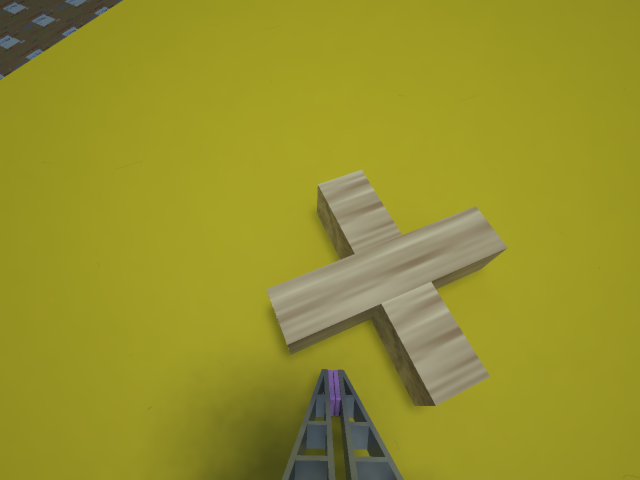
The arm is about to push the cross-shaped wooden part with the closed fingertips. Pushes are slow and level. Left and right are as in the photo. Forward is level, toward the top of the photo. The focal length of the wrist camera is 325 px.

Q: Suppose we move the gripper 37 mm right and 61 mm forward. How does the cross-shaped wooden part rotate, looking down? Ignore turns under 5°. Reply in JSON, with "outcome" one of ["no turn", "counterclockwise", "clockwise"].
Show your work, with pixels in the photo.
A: The push goes from (332, 377) to (400, 252).
In the photo, it goes mostly up.
The center of mass is at (385, 278).
The push's line passes through the center of mass.
Pushing up, through the center of mass, slides it with almost no turn.
Answer: {"outcome": "no turn"}
